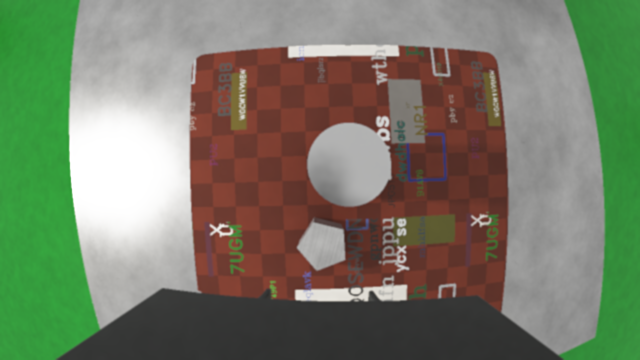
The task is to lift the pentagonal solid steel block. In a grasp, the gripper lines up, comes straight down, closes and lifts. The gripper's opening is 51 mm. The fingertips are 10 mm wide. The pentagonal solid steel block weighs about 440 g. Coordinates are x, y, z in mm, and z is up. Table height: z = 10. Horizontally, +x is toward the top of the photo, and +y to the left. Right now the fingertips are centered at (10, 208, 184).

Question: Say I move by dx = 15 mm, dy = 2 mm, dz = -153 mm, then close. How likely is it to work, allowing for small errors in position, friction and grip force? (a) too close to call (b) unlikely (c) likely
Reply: c

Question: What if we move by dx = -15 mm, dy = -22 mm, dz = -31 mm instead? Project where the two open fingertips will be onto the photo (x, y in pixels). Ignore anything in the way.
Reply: (314, 302) and (394, 301)

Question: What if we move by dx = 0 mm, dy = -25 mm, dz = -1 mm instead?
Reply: (318, 296) and (412, 295)

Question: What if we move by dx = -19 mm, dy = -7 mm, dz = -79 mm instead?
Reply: (297, 284) and (363, 285)

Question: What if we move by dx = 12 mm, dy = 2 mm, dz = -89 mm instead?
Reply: (285, 242) and (350, 244)
